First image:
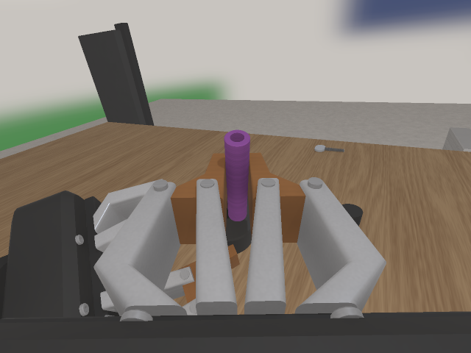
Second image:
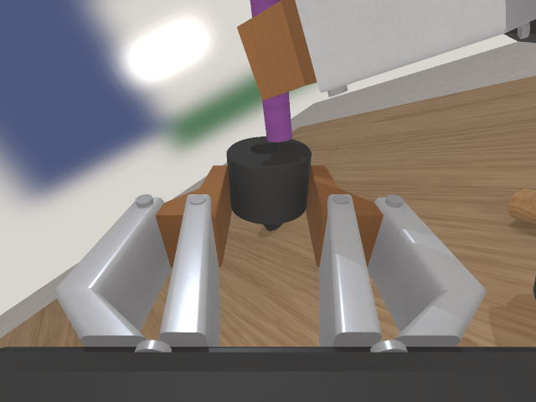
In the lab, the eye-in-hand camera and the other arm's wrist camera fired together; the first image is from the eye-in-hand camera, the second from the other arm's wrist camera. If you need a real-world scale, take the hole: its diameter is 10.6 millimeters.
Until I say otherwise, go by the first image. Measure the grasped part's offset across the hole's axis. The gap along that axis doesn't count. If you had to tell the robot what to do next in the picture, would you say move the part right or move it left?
I'd say move it left.
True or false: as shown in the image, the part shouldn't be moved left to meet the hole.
False
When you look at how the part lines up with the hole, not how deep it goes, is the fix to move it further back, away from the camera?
Yes
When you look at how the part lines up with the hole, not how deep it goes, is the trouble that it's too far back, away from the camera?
No
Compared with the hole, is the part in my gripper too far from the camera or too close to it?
It's too close to the camera.
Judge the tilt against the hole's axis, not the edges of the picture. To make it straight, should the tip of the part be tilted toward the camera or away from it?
The tip should be tilted 7° away from the camera.
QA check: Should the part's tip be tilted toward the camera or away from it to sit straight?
The tip should be tilted 7° away from the camera.
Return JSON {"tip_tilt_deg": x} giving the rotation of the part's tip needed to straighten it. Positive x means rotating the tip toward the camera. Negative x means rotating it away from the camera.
{"tip_tilt_deg": -7}
